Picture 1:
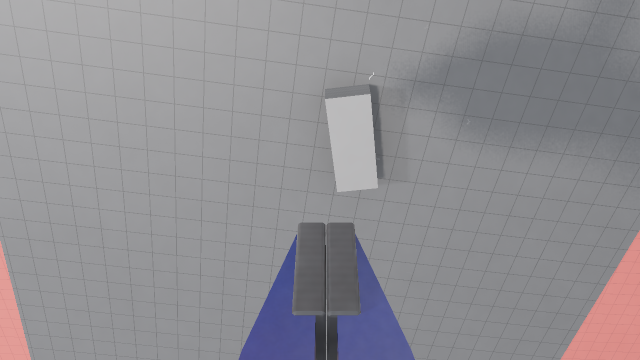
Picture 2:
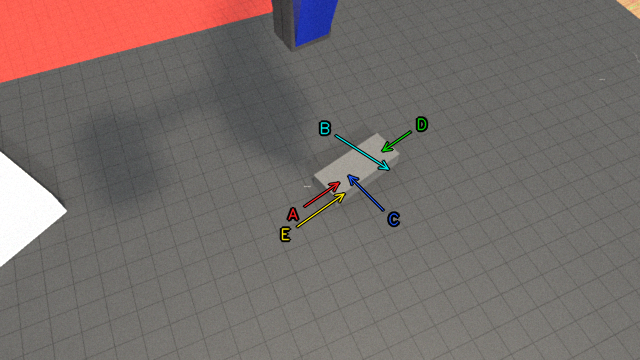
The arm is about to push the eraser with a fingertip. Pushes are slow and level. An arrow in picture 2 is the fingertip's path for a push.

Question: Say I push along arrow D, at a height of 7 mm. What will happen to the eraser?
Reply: It slides along with almost no turn.
